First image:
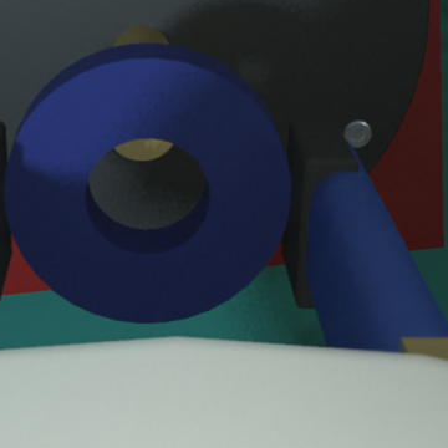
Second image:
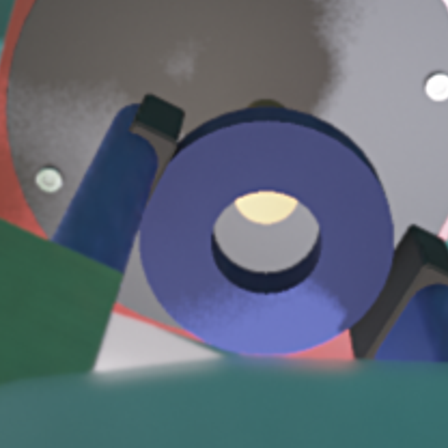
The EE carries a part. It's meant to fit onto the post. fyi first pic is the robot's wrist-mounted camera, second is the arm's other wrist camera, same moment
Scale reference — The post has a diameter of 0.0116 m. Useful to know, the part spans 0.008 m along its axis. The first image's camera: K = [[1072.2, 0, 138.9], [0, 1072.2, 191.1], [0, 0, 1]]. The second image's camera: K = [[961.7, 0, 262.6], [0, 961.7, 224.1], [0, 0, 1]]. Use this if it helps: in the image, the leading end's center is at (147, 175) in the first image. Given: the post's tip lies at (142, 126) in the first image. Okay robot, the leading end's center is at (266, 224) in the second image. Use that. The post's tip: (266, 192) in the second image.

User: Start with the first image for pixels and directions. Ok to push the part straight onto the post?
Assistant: Yes. It's lined up and straight, so slide it straight on.
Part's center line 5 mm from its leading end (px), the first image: (147, 188)
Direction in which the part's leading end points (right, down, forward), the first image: [0.00, -0.38, 0.92]
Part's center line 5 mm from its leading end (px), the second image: (266, 236)
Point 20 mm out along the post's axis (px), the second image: (266, 236)
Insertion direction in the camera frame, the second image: [0.00, -0.38, 0.92]
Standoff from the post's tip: 18.1 mm
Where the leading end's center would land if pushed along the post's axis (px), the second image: (265, 185)
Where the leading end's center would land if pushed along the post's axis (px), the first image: (146, 133)
